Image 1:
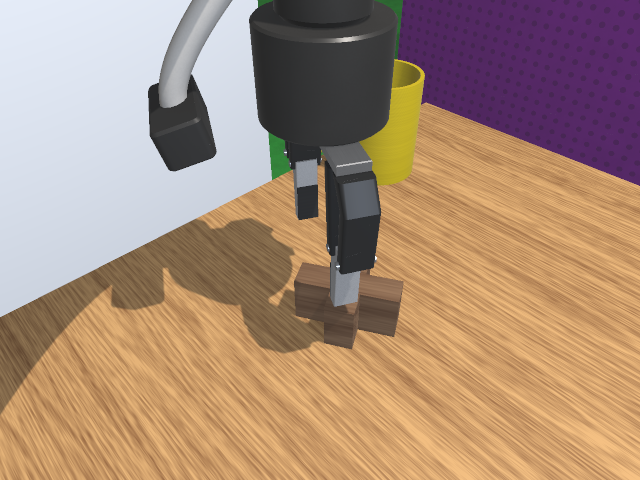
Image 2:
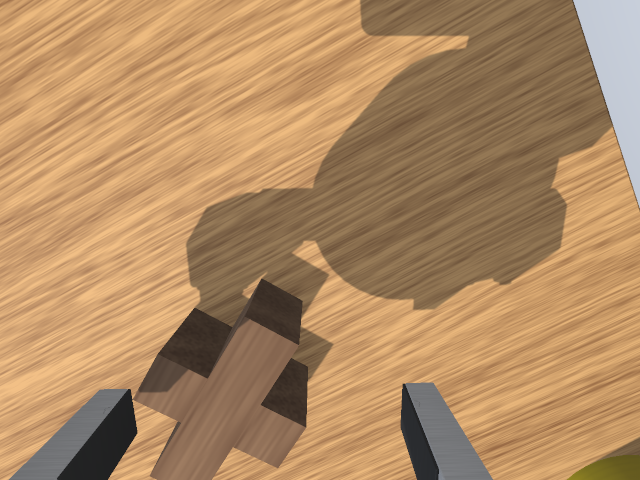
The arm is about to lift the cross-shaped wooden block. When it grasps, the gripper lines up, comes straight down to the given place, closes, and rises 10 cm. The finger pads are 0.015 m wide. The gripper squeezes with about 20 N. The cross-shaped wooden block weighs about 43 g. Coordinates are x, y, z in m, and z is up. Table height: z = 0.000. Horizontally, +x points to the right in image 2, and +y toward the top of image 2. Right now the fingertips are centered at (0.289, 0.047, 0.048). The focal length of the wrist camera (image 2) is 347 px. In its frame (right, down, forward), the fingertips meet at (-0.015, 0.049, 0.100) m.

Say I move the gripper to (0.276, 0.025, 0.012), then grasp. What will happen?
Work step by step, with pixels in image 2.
Open fingertips: (154, 394) and (345, 390)
Their height above the table: 0.012 m
Way in: clear.
The fingers overlap it by 0.023 m from their tips.
Width at the pads: 0.048 m
Once gripped, the pads press on it about 15° from head-on.
Weight: about 43 g
Center of mass: (232, 380), 0.010 m horizontally from the middle of where it's gripped
The pads can hold that.
Answer: It's held firmly, and lifts cleanly.

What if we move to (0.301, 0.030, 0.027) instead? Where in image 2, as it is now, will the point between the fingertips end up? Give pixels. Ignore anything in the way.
(310, 408)

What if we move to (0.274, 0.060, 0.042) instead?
(218, 356)
